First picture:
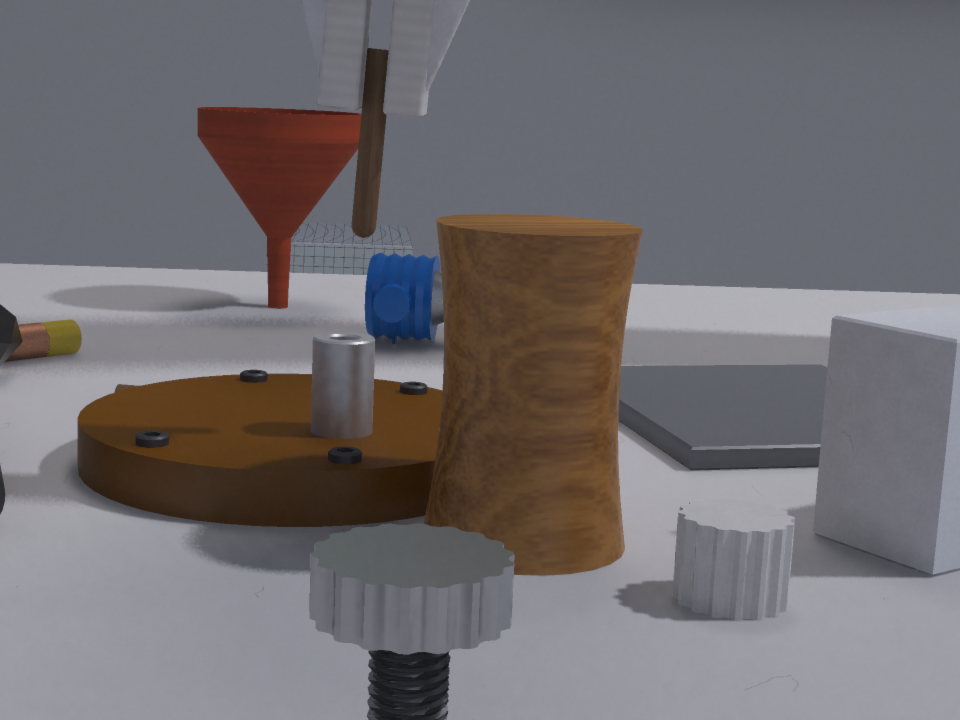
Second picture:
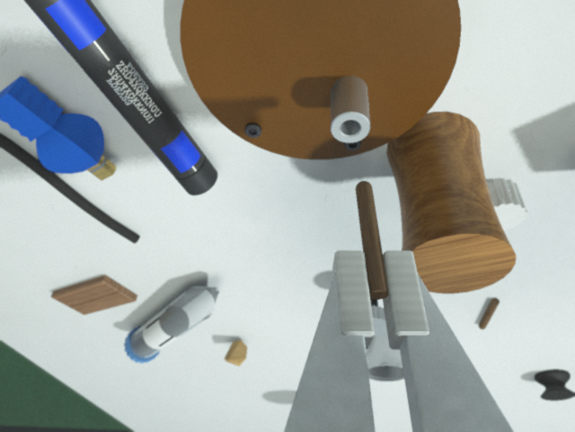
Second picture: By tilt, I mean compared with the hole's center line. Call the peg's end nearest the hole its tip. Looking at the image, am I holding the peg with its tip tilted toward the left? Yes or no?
Yes

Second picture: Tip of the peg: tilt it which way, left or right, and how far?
4° to the right

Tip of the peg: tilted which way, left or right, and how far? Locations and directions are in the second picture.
4° to the left

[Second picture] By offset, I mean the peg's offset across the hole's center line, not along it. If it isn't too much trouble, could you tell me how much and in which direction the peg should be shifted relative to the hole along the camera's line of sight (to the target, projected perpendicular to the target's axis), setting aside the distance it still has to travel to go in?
3.7 mm toward the camera

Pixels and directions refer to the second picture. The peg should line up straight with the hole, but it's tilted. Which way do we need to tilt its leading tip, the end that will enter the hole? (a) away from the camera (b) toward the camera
a

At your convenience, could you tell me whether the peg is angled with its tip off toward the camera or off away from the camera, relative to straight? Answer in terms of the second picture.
Toward

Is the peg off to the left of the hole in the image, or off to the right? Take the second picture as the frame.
It's off to the right.

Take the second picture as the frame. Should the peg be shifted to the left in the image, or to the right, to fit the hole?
It should be shifted to the left.
